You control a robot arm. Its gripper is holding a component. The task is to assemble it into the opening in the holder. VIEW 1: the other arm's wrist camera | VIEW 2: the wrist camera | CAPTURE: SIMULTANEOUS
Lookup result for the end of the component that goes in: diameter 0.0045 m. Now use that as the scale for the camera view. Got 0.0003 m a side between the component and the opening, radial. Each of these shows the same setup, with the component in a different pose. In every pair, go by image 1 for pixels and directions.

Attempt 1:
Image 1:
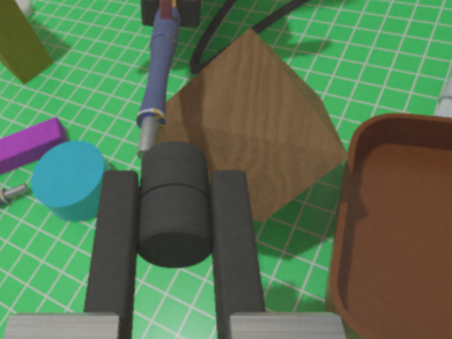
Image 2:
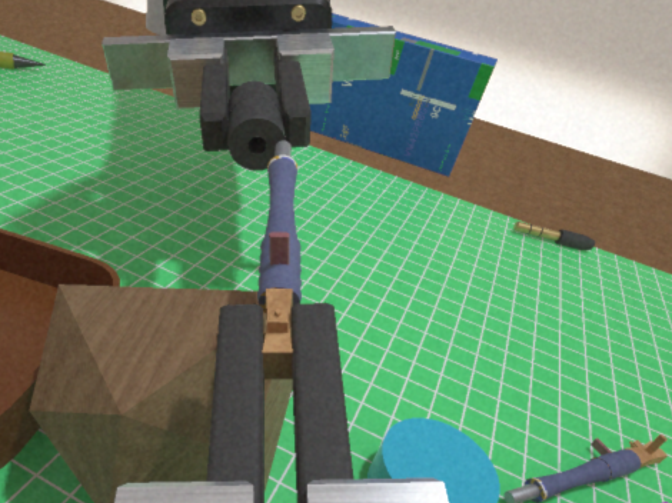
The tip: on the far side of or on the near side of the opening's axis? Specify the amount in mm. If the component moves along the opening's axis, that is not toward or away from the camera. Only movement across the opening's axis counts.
Near side, 0.1 mm

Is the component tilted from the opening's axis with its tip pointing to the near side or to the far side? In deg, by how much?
Far side, 3 degrees

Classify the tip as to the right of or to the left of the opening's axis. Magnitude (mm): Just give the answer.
Left, 7.1 mm
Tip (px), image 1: (145, 155)
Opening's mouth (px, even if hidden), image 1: (174, 164)
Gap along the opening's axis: 2.7 mm

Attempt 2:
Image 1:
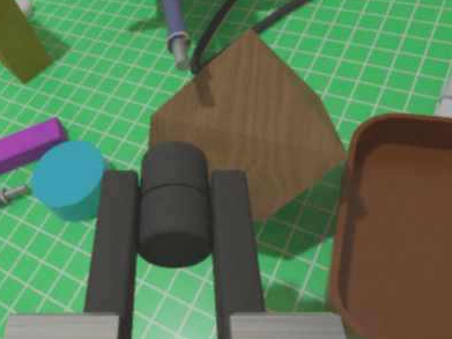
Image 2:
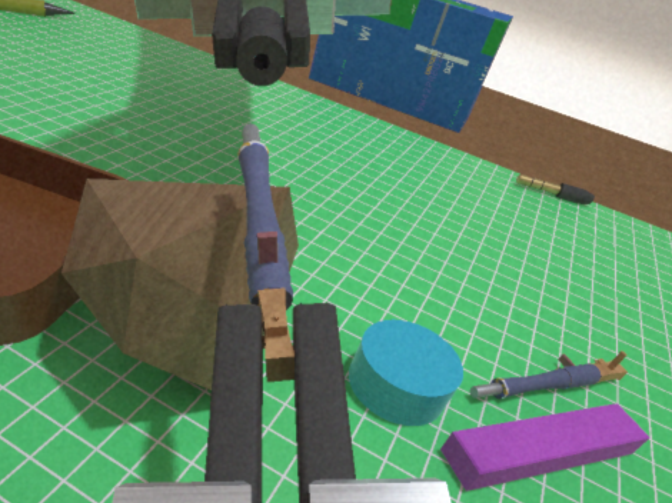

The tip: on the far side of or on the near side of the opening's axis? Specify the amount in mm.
Far side, 0.2 mm

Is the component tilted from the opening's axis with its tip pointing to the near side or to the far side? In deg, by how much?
0 degrees

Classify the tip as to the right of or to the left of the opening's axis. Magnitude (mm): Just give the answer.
Right, 2.8 mm
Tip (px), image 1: (182, 65)
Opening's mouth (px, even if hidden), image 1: (174, 164)
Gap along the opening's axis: 40.7 mm

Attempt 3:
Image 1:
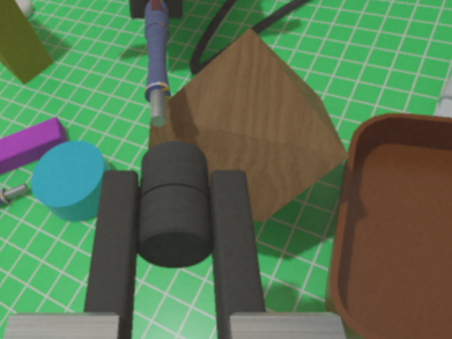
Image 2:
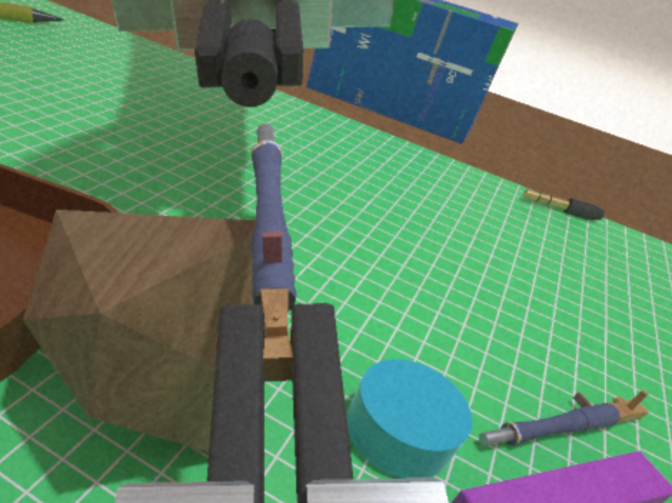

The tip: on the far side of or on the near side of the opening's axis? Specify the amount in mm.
Far side, 4.1 mm

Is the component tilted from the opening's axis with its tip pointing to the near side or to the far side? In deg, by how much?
0 degrees

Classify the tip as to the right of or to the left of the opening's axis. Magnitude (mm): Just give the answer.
Left, 4.4 mm
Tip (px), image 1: (158, 121)
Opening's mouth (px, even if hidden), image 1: (174, 164)
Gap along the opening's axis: 20.1 mm

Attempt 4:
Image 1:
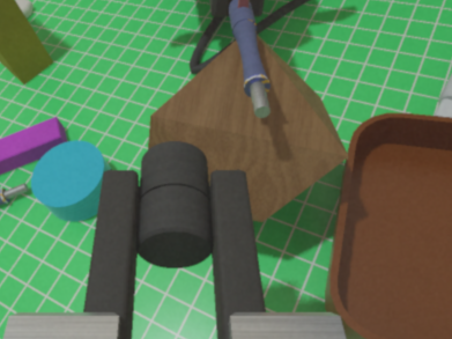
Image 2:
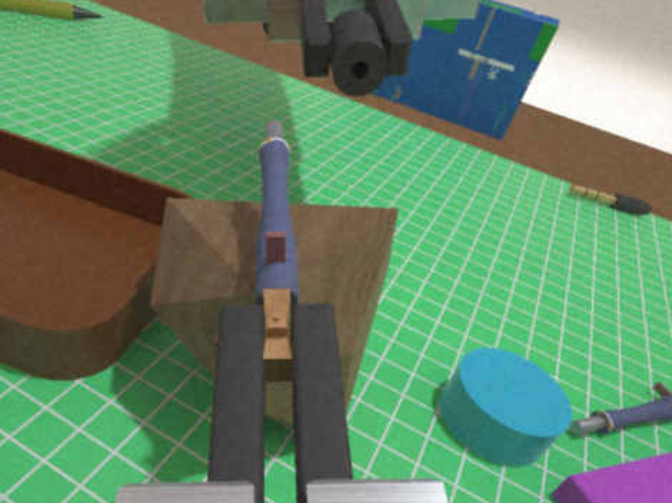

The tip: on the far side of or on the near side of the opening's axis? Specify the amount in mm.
Far side, 8.0 mm

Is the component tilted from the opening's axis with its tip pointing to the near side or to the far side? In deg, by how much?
Near side, 1 degree

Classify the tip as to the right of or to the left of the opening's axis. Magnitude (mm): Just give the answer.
Right, 24.4 mm
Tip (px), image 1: (262, 112)
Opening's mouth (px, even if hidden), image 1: (174, 164)
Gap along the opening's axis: 23.6 mm

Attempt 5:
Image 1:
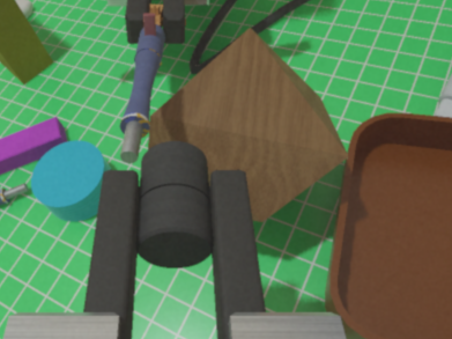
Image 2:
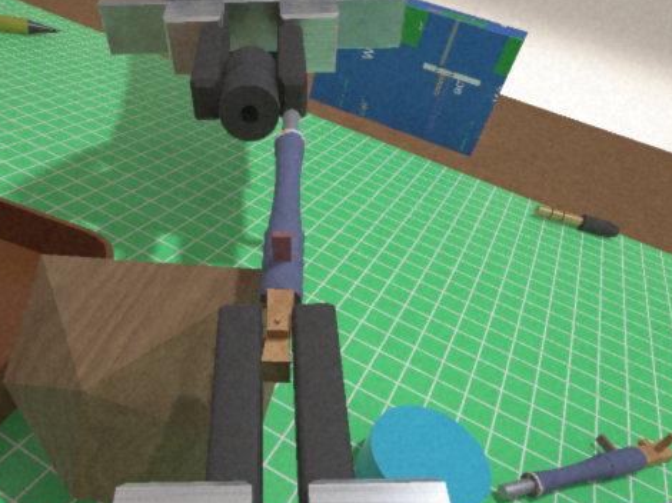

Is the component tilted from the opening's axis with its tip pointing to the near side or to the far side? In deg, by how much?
Near side, 3 degrees

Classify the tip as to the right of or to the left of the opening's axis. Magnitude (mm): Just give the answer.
Left, 11.1 mm
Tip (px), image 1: (128, 157)
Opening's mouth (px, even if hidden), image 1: (174, 164)
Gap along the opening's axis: 2.3 mm
